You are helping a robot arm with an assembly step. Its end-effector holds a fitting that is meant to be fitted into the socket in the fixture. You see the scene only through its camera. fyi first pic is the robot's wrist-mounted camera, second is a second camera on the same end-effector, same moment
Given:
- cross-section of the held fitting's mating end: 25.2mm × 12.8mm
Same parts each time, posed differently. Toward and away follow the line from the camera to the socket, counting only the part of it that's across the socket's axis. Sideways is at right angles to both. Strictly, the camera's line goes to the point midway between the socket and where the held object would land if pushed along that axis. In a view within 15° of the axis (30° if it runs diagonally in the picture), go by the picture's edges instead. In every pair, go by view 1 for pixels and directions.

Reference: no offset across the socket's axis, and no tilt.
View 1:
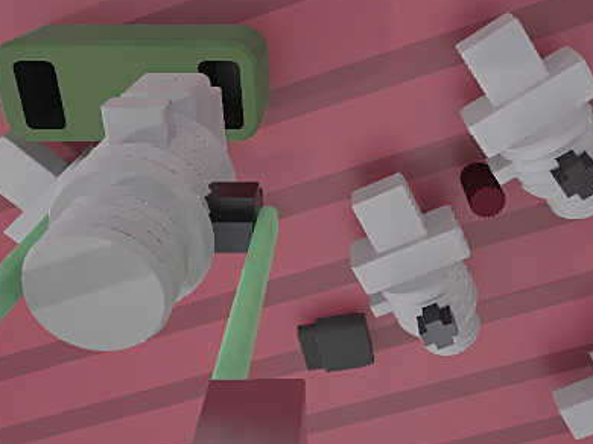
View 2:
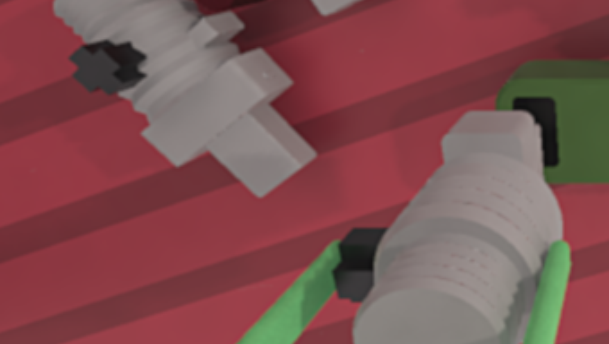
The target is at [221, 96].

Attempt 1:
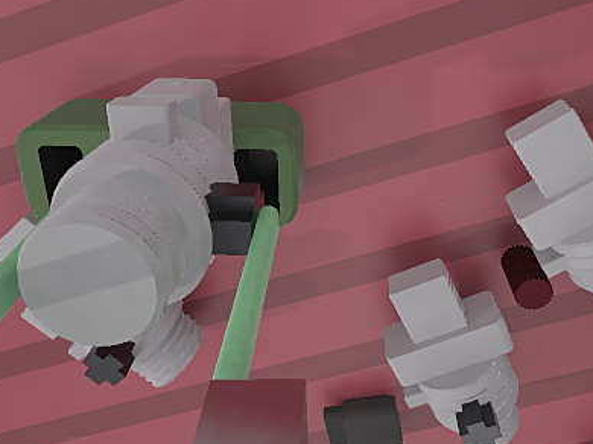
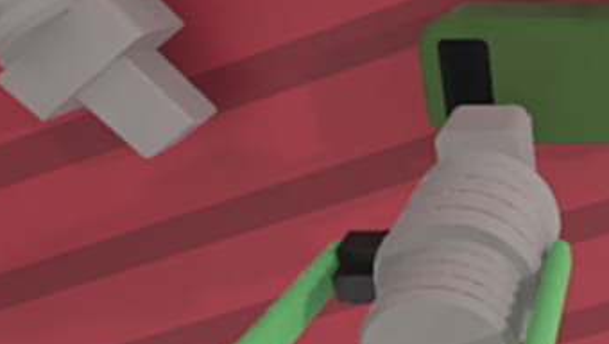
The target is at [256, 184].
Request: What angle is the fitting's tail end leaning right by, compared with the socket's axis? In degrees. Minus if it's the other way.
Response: -3
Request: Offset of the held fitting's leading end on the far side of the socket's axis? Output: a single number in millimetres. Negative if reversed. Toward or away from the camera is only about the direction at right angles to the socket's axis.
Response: -13
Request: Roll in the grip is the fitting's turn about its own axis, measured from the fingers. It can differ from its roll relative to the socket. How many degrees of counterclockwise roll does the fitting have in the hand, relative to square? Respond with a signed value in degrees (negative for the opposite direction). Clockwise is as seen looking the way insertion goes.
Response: 0
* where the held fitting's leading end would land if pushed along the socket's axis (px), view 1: [215, 129]
